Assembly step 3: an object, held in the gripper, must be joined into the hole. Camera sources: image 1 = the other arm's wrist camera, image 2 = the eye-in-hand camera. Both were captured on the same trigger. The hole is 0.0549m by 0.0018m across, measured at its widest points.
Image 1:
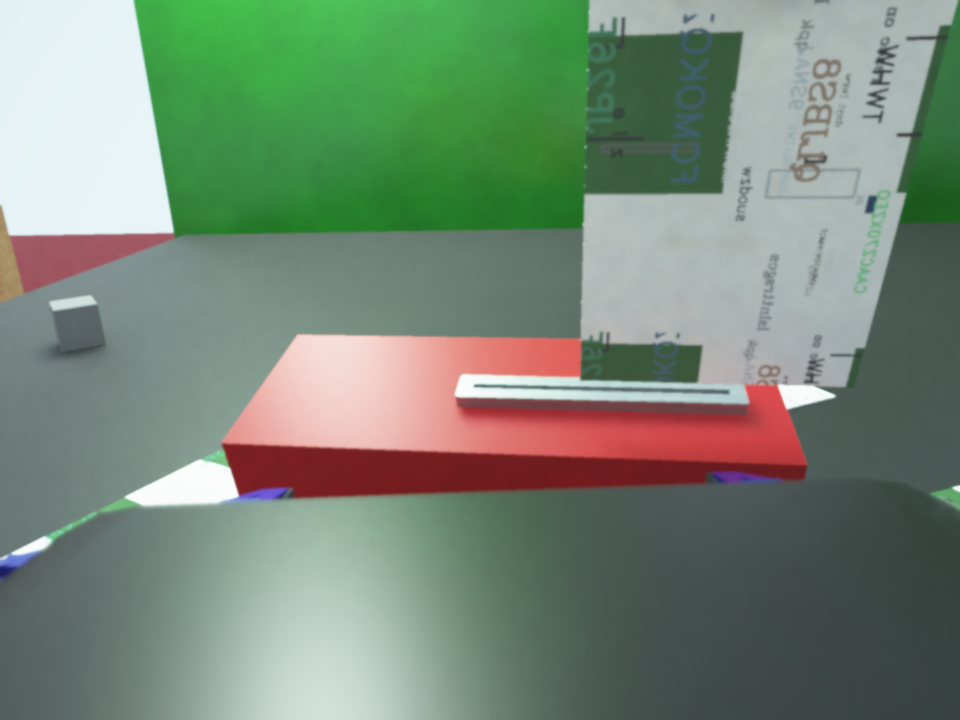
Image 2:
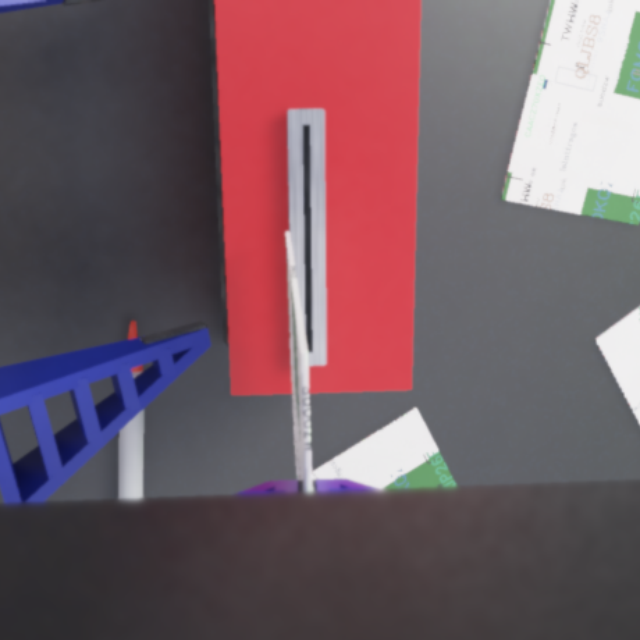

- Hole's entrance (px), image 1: [598, 388]
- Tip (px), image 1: [713, 383]
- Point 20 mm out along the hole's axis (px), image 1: [600, 306]
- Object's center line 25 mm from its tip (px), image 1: [729, 271]
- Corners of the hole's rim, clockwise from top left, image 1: [476, 383], [726, 389], [727, 394], [474, 388]
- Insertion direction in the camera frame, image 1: [0.06, 0.85, 0.52]
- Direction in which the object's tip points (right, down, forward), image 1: [0.05, 0.85, 0.53]
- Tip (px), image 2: [292, 342]
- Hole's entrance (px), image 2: [307, 243]
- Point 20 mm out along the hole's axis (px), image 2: [313, 260]
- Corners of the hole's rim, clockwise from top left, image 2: [302, 126], [310, 126], [312, 350], [305, 351]
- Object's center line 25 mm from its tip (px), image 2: [295, 379]
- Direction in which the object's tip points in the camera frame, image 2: [-0.03, -0.30, 0.95]
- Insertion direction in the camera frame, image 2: [-0.04, -0.29, 0.96]
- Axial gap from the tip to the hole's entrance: 0.50 cm
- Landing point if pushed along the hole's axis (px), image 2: [291, 336]
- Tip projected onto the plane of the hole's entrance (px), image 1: [711, 403]

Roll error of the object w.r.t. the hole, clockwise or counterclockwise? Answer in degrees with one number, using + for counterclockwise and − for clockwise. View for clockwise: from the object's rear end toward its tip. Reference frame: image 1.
+1

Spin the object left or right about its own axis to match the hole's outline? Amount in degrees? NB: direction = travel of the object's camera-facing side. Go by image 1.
1 deg left

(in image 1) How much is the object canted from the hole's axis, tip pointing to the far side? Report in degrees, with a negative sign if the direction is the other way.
0

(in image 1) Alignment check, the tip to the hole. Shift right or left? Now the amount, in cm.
2.34 cm left

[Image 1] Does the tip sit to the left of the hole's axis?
No

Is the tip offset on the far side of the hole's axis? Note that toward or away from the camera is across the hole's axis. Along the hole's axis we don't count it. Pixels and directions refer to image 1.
No

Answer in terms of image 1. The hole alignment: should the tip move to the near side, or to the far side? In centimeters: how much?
0.21 cm to the far side

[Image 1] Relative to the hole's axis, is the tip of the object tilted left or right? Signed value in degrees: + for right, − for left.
-1

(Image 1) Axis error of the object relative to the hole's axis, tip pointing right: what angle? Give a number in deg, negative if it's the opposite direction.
-1
